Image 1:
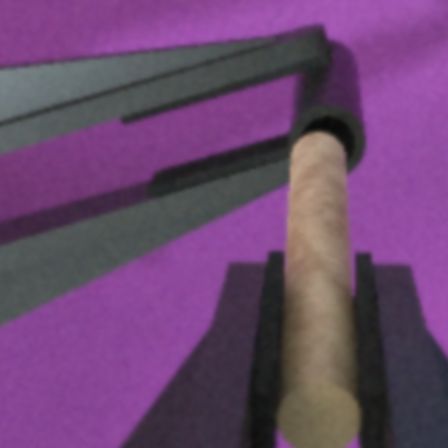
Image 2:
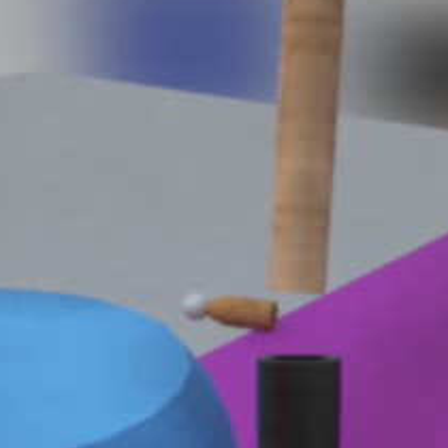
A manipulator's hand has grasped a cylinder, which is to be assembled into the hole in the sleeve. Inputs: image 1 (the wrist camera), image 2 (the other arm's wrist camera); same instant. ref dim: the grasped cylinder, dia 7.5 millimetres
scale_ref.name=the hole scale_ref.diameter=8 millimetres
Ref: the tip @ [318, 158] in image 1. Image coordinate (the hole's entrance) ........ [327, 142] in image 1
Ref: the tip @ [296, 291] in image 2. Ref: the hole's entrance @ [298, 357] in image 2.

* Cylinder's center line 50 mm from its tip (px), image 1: [318, 307]
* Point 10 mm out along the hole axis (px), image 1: [327, 160]
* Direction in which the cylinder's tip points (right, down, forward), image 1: [0.00, -0.32, 0.95]
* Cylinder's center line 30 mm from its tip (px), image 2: [312, 41]
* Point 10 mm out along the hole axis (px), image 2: [298, 279]
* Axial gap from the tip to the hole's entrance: 9 mm
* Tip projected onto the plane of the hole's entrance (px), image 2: [296, 358]
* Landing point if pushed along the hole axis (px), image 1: [318, 143]

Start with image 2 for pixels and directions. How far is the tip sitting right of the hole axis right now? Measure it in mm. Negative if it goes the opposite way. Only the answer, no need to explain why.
0

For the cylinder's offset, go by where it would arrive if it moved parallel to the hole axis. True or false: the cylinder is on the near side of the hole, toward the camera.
True

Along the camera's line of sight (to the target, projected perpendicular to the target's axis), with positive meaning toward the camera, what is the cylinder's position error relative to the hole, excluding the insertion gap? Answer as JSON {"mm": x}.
{"mm": 1}

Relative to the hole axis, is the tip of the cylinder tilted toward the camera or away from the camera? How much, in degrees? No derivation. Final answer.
Away, 0.8 degrees

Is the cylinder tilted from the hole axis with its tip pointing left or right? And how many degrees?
Left, 3.7 degrees

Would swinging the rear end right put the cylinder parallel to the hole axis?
No

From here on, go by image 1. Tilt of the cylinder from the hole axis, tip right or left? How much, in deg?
Left, 0.3 degrees

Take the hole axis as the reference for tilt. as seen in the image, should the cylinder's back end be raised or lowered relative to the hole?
it should be raised.

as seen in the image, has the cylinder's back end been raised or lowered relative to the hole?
it's been lowered.
